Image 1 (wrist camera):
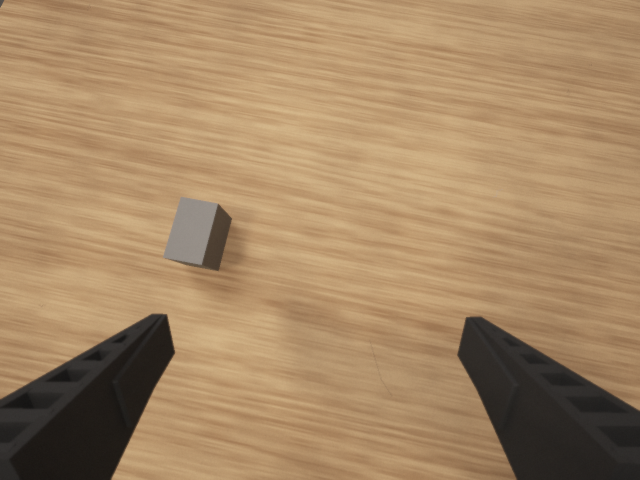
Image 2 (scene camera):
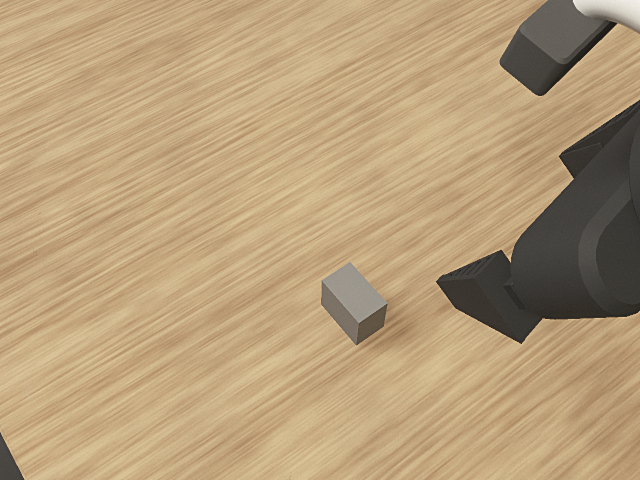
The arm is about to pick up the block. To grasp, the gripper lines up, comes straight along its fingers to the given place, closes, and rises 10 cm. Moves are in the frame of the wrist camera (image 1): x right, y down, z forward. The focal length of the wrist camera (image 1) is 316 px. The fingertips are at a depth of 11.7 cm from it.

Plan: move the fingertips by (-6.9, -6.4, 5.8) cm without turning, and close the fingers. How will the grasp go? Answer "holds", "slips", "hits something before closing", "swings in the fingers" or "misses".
holds

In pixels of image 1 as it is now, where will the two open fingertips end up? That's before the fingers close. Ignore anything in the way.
(95, 187) and (289, 189)

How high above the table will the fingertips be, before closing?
3.1 cm

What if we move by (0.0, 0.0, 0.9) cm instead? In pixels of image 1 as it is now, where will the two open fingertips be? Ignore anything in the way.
(182, 326) and (450, 329)

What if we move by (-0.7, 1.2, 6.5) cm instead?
(212, 320) and (398, 322)

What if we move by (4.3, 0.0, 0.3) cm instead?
(289, 331) and (570, 333)
